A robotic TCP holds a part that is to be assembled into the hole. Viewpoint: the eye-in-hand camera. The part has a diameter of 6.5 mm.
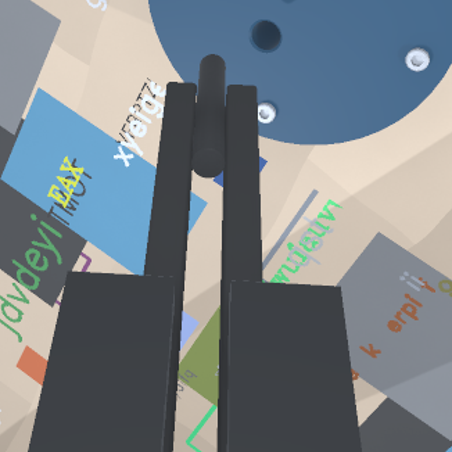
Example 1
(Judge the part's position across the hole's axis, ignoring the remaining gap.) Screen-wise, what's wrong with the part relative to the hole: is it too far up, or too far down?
It's too far down on the screen.
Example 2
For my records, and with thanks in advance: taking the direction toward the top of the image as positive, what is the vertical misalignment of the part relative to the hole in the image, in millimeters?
-2 mm
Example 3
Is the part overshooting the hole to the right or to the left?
left
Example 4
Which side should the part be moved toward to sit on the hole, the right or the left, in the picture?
right
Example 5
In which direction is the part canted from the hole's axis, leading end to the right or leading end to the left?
Left
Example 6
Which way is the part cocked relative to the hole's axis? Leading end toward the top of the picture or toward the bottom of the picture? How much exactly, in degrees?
Up, 0.4°
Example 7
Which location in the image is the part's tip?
[212, 66]
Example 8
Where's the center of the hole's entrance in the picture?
[265, 36]
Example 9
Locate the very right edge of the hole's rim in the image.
[279, 38]
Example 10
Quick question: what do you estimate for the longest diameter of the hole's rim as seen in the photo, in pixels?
30 px
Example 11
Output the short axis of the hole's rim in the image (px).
28 px
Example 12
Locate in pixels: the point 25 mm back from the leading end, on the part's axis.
[210, 105]
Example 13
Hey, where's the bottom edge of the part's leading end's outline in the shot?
[212, 78]
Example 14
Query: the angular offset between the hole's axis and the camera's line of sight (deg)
24.4°
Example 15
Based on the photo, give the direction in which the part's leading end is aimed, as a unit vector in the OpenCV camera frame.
[0.07, -0.42, 0.91]
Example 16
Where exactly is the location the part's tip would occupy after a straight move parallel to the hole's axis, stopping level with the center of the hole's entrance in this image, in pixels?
[243, 40]
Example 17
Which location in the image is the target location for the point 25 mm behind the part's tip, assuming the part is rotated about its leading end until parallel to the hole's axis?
[172, 100]
